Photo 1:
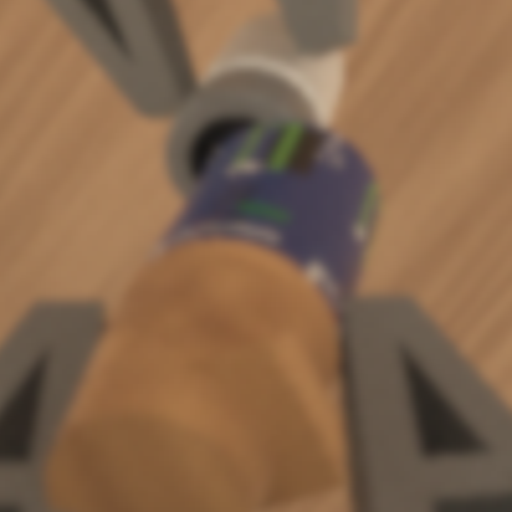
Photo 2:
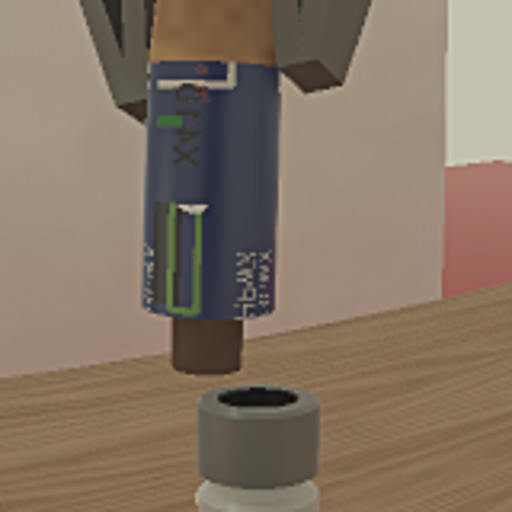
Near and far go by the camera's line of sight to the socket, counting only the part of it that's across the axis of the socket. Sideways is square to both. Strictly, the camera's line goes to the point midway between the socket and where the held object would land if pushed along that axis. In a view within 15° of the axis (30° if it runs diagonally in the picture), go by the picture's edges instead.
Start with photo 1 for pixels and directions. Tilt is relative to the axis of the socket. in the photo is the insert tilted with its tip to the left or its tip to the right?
right
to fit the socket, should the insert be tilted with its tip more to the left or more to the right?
left
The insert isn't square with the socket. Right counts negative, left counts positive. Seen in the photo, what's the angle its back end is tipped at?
2°
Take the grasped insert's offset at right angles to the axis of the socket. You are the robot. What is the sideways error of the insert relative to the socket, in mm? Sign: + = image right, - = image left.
+4.3 mm
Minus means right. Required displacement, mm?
4.3 mm
